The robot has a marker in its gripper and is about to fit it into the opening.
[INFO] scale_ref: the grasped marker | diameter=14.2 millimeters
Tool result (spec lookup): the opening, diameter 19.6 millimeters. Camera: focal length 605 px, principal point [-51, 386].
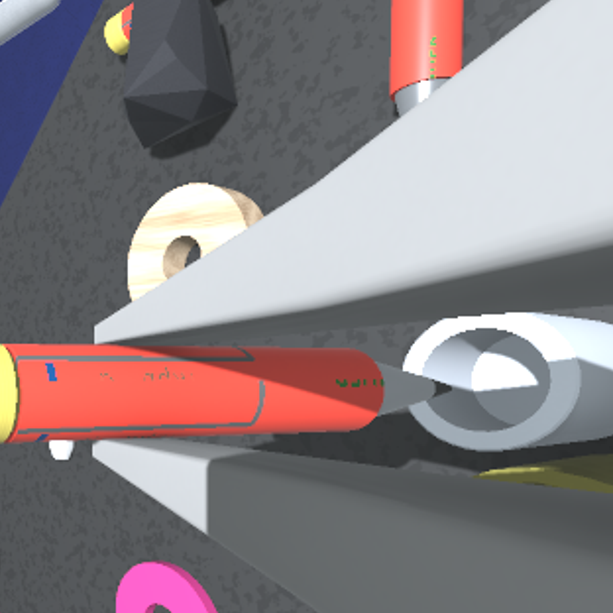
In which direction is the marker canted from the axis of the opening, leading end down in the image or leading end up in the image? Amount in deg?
0°
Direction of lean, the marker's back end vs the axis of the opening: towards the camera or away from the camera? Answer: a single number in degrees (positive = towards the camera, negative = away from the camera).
-12
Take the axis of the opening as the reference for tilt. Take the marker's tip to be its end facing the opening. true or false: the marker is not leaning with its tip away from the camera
true
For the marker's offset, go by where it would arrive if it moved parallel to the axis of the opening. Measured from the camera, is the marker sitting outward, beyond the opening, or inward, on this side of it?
Outward
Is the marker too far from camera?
Yes
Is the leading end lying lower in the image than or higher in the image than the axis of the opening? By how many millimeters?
Lower, 1.5 mm
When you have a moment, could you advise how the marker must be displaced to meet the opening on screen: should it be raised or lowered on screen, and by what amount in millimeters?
Raised, 1.5 mm
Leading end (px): [447, 388]
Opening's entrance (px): [480, 379]
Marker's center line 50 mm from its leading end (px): [218, 390]
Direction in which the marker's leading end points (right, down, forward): [0.96, -0.01, 0.27]
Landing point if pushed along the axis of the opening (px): [472, 388]
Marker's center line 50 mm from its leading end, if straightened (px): [277, 390]
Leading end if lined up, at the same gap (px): [456, 379]
